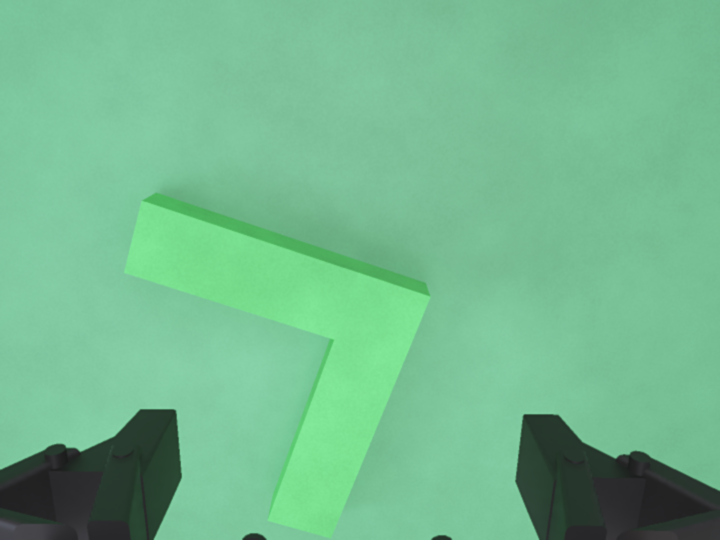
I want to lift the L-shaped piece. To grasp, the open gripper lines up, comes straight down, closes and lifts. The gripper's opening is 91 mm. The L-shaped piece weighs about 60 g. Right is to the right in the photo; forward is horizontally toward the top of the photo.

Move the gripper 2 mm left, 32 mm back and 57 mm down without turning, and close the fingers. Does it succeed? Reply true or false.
true
